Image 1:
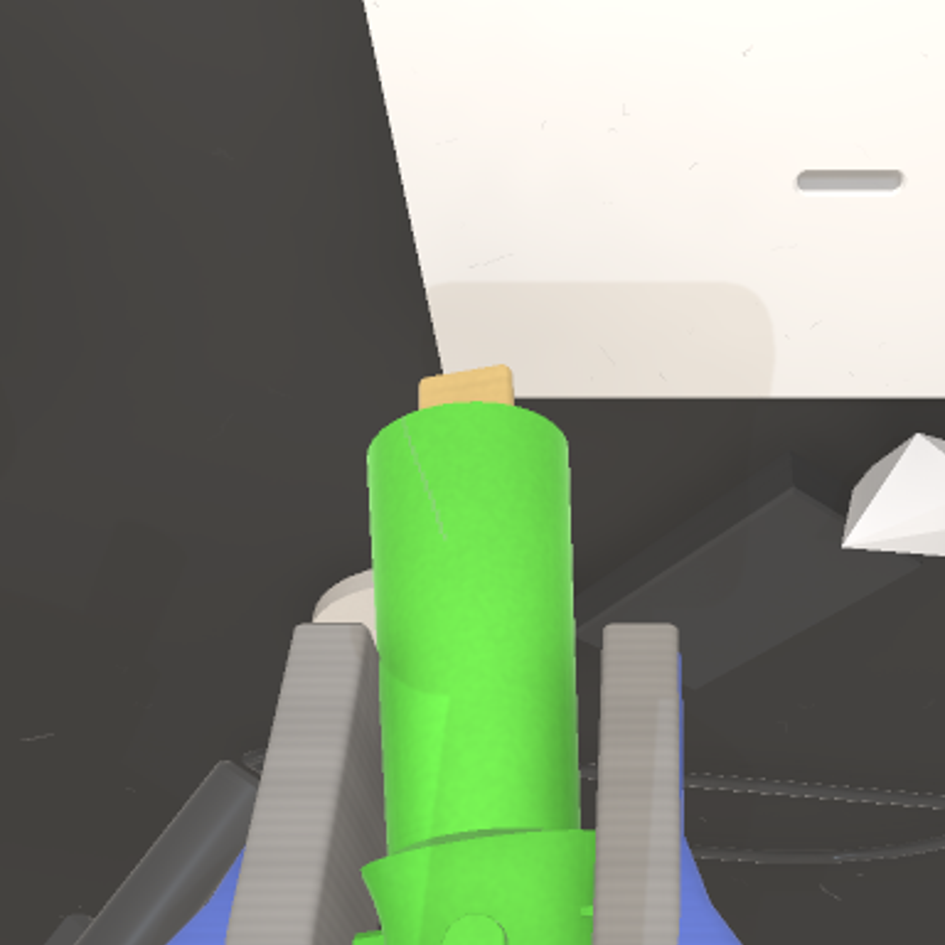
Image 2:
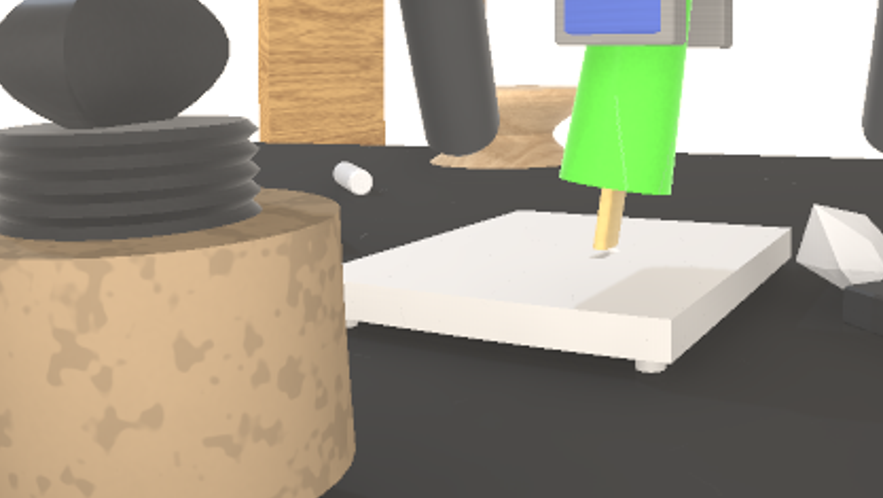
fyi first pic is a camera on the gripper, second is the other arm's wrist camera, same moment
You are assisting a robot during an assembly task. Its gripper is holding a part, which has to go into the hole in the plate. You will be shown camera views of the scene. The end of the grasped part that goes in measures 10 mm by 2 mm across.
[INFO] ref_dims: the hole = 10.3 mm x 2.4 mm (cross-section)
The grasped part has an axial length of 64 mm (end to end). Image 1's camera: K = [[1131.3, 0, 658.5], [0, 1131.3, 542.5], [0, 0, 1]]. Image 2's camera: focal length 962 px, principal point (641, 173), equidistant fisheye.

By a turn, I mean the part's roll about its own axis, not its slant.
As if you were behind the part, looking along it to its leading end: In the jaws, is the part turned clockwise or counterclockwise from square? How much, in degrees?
7° counterclockwise

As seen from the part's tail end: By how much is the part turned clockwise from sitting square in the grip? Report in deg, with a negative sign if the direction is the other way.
-7

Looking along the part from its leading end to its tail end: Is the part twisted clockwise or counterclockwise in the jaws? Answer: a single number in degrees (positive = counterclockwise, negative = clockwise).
-7

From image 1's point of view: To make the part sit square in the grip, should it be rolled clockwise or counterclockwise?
Clockwise

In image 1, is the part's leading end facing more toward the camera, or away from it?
Away
